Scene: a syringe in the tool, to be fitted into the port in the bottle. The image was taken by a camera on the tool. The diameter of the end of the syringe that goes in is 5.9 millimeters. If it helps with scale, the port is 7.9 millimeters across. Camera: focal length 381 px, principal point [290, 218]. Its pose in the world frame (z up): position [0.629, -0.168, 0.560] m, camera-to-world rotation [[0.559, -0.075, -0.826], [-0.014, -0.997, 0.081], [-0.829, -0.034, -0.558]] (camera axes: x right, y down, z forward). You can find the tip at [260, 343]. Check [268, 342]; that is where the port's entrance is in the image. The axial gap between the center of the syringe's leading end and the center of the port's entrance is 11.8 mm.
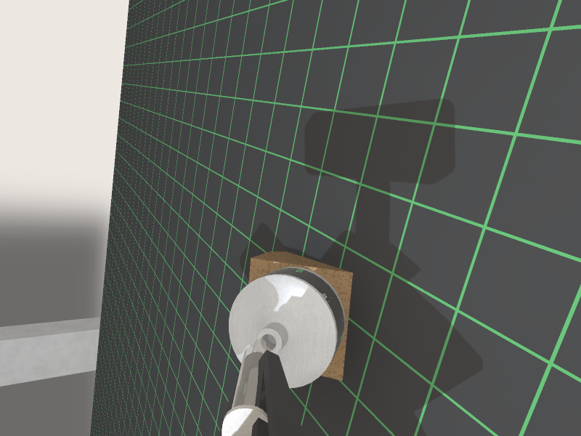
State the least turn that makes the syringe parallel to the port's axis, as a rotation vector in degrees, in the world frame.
[-8, -18, 4]
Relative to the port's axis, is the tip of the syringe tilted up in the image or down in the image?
up
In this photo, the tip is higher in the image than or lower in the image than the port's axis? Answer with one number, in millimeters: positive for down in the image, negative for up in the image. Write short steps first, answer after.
Tip at [260, 343], port at [268, 342]
Gap along the axis ≈ 11.8 mm
Pushed straight in, it lands at [270, 334]
Its miss has a component of 7.9 px up in the image
Scale that way ≈ 2.1 px/mm
Offset = 7.9 / 2.1 = 3.8 mm
Final answer: -3.8
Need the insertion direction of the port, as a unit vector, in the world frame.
[-0.61, 0.11, -0.79]
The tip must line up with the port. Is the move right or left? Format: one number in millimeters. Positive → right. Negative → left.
-0.8
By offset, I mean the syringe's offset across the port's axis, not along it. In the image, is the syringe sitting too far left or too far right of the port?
Right
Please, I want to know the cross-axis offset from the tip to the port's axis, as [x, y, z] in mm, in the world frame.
[-1.0, -3.7, 0.3]
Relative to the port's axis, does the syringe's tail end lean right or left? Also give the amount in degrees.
18° right
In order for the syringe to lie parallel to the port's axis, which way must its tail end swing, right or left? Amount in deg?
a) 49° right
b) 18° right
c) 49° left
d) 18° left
d
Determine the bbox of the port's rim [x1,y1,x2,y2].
[260, 334, 276, 350]
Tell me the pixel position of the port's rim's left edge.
[260, 341]
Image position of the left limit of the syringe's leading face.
[254, 343]
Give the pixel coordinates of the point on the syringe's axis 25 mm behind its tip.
[255, 375]
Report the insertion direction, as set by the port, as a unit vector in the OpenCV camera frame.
[0.31, -0.04, 0.95]
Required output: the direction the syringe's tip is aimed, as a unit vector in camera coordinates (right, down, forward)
[-0.01, -0.16, 0.99]
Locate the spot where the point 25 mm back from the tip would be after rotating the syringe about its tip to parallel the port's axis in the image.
[234, 366]
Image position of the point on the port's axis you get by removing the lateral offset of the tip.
[258, 351]
